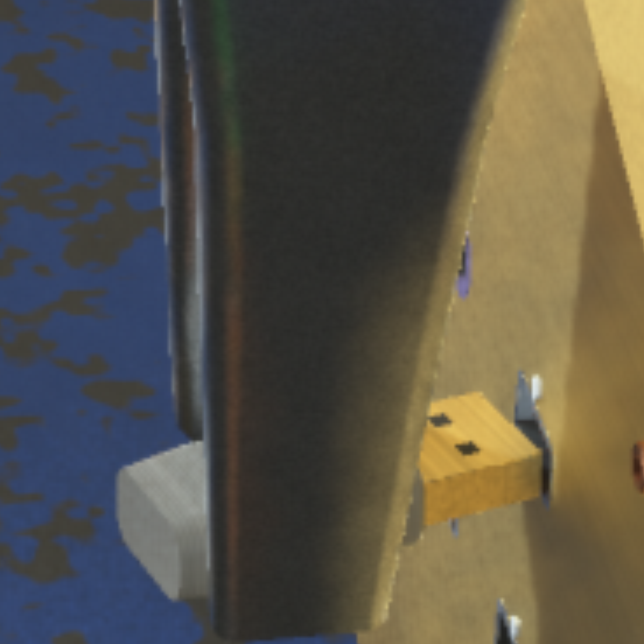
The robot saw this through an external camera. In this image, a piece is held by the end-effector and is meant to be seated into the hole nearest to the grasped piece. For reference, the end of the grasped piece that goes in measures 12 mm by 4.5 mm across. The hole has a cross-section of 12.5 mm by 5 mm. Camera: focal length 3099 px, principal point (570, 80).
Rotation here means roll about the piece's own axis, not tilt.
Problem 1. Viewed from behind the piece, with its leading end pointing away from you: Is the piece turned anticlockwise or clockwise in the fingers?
Anticlockwise

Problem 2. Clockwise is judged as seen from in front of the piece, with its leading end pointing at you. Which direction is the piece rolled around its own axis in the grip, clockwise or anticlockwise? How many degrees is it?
Clockwise, 13°

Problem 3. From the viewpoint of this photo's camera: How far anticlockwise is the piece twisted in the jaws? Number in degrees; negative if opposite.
13
